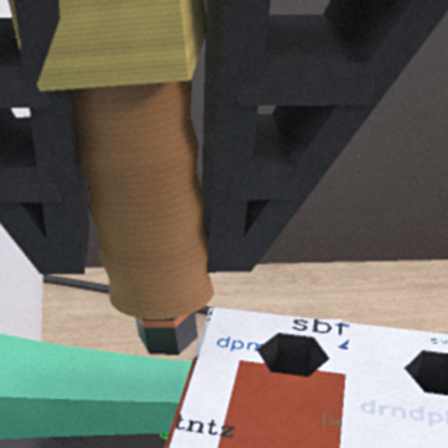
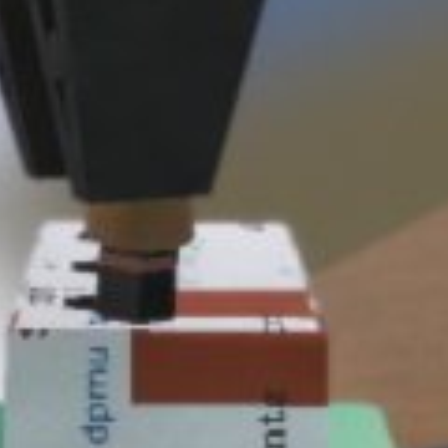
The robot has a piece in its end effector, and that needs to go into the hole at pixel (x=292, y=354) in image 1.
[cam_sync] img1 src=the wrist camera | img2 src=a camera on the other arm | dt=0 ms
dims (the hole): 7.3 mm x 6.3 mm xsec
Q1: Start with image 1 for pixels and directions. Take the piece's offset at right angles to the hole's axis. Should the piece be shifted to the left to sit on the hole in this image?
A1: No

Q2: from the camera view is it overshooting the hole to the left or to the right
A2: to the left

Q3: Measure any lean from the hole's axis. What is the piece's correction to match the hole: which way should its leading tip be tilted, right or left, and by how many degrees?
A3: Left, 5 degrees

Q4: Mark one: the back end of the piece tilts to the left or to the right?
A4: left

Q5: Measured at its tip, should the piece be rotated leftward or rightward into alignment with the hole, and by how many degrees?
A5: Leftward, 5°

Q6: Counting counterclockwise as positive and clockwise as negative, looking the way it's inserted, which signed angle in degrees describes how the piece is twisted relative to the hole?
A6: 4°

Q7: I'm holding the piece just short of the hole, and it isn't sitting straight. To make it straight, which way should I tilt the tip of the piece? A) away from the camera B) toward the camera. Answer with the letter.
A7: B

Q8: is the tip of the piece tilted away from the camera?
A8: yes

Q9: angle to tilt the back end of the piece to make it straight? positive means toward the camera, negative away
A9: -2°
